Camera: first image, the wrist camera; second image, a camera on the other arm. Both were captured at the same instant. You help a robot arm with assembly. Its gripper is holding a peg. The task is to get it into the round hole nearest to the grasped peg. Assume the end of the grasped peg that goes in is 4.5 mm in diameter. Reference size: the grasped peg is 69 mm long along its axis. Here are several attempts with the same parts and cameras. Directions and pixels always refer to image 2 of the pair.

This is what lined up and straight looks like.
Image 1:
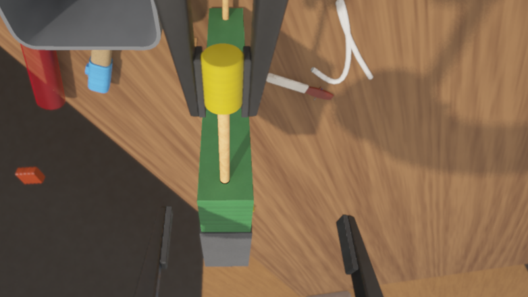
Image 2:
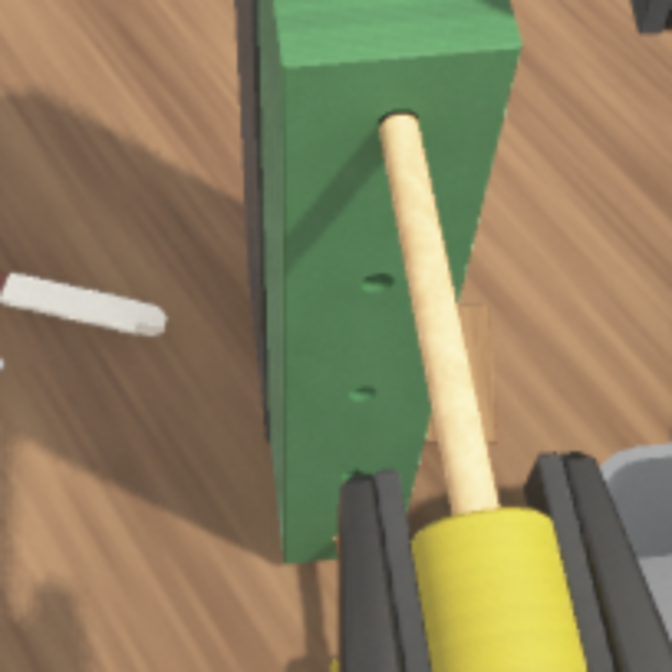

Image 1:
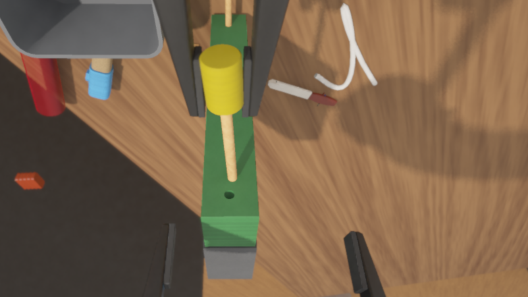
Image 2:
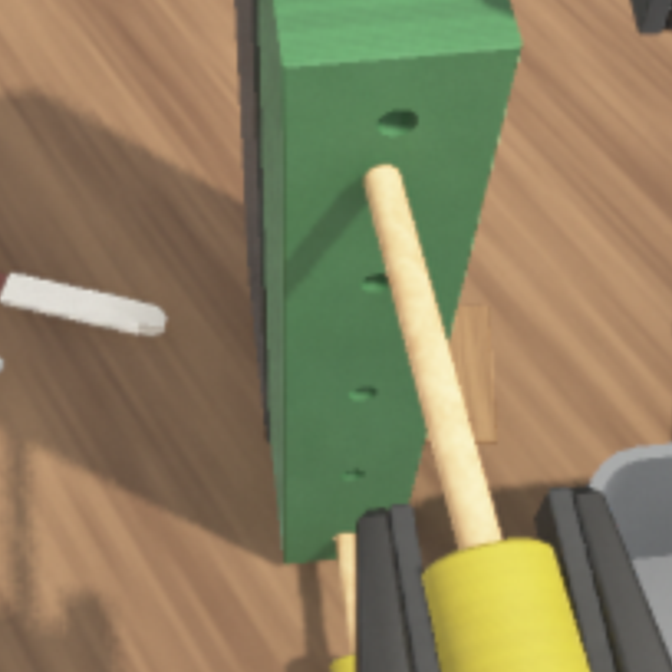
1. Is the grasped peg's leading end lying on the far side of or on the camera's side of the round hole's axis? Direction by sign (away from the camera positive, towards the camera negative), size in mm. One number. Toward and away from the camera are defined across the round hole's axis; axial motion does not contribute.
8.4

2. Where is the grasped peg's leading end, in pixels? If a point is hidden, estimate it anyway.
(380, 174)

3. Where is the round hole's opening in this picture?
(397, 123)

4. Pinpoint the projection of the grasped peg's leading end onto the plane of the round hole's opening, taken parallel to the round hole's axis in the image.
(379, 168)

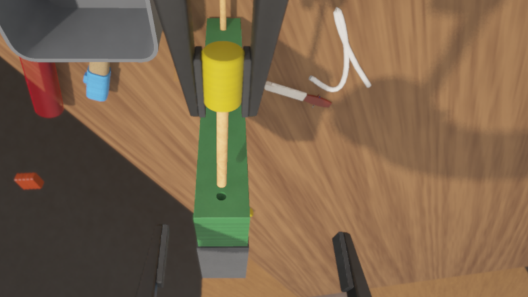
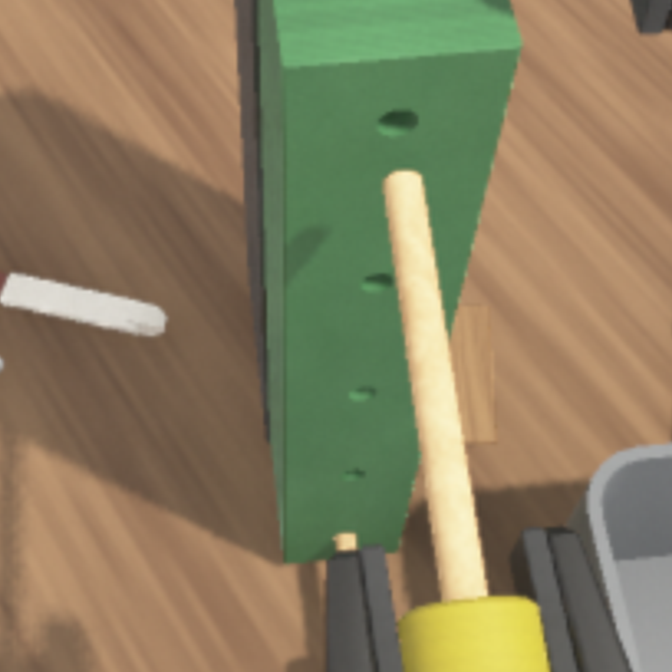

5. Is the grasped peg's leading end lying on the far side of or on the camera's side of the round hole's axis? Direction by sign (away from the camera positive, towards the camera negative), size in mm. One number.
2.9

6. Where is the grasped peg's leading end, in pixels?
(401, 178)

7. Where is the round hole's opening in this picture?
(397, 123)

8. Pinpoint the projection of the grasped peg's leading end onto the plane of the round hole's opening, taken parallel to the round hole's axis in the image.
(393, 138)

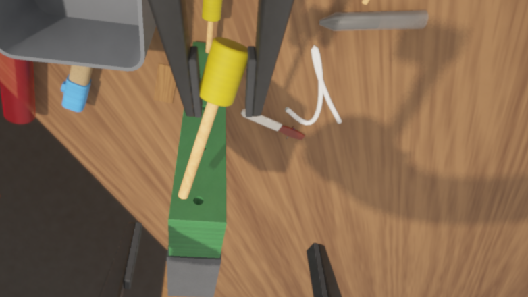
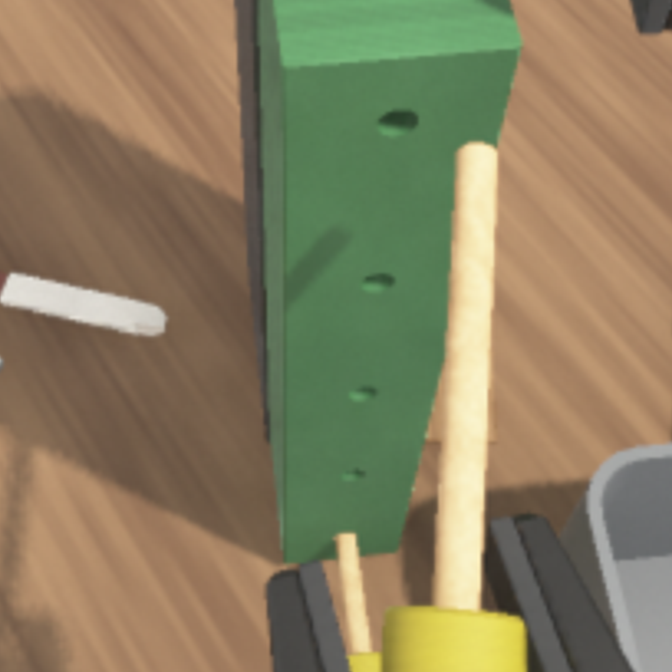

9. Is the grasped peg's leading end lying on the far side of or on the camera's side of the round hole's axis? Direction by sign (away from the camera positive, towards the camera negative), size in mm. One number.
-3.0

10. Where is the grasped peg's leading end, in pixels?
(477, 150)

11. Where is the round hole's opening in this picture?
(397, 123)

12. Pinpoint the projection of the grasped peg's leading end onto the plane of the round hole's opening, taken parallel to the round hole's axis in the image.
(463, 92)

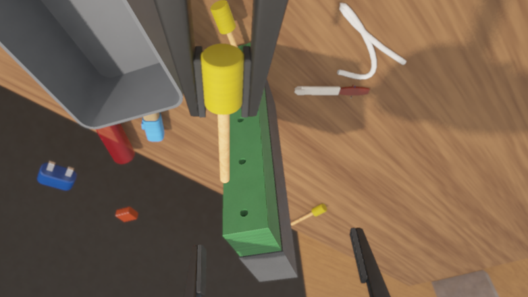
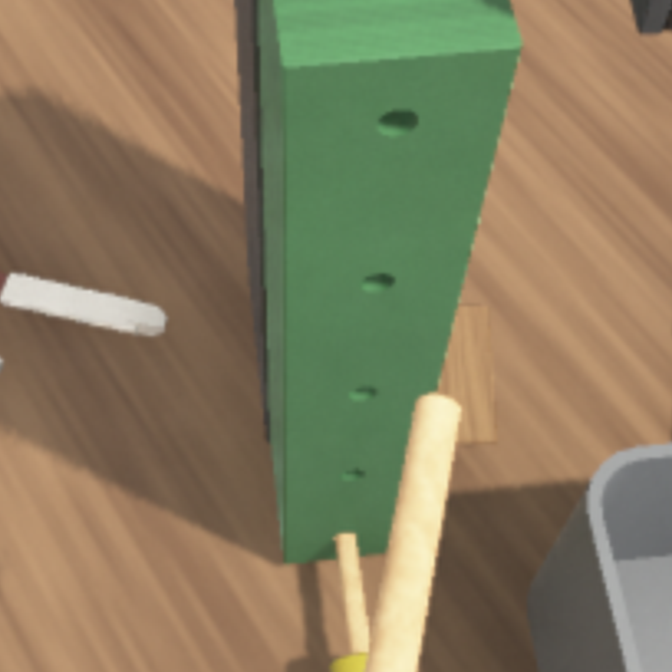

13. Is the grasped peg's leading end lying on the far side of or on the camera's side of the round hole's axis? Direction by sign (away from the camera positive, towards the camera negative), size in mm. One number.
-1.2

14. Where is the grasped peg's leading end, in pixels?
(439, 402)

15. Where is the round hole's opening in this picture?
(397, 123)

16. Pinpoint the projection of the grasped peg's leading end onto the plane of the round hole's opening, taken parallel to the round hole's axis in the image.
(384, 119)

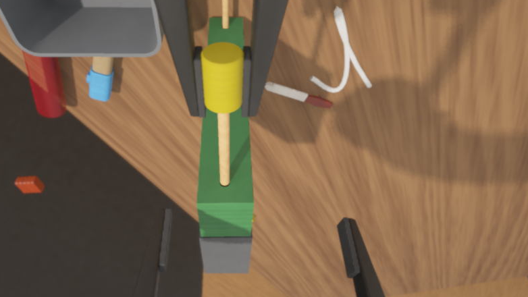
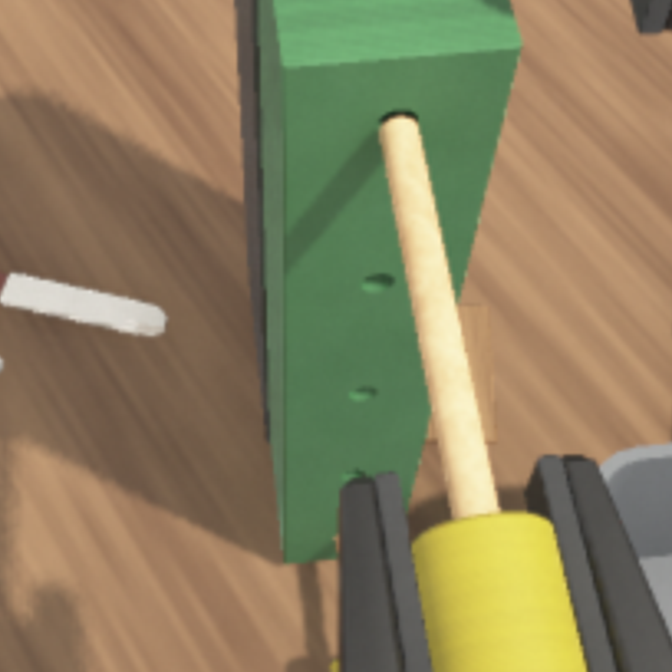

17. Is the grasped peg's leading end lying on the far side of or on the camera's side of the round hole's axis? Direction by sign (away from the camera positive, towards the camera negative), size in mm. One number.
-0.1

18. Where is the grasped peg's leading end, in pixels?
(397, 126)

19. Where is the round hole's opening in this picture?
(397, 123)

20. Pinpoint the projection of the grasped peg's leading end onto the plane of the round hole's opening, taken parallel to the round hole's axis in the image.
(397, 122)
